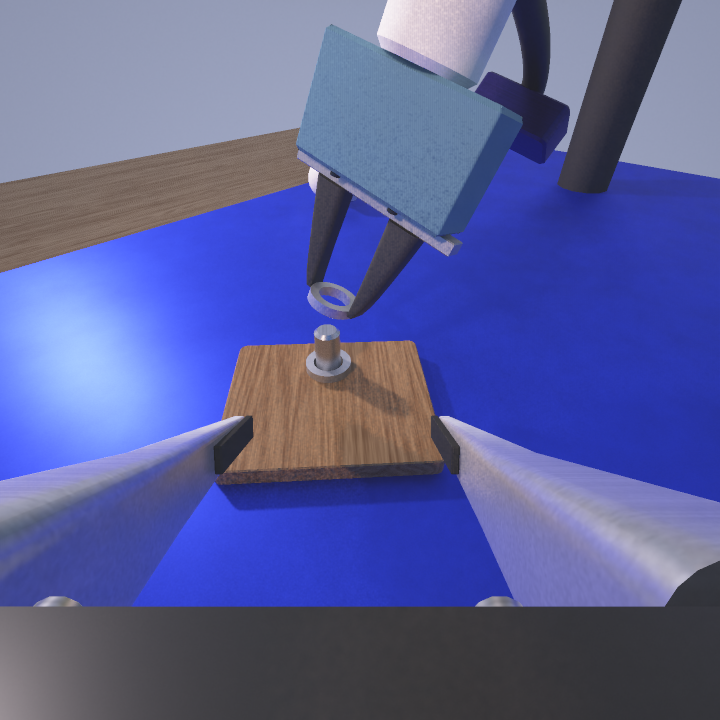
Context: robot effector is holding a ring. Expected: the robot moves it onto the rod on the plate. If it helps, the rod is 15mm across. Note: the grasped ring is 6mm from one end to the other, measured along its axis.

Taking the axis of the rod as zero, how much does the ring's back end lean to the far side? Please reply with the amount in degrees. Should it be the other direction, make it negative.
0
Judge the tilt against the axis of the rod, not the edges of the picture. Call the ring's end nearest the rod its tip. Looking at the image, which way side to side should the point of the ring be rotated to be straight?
Right
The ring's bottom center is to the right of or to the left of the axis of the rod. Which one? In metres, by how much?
right, 0.0034 m
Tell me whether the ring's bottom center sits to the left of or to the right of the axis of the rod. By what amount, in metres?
right, 0.0034 m
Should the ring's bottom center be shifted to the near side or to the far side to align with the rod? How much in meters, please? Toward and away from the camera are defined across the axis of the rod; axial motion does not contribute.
near side, 0.0006 m
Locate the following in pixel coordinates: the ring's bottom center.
(331, 304)
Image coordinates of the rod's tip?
(326, 329)
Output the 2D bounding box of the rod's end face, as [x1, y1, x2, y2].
[317, 324, 336, 335]
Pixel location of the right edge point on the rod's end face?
(336, 329)
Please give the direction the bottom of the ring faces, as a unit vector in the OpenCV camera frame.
[-0.36, 0.74, 0.57]
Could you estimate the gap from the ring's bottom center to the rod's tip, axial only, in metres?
0.0161 m
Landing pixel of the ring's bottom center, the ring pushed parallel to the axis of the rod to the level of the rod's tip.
(332, 328)
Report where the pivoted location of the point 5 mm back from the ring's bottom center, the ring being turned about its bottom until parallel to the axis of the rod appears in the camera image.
(331, 296)
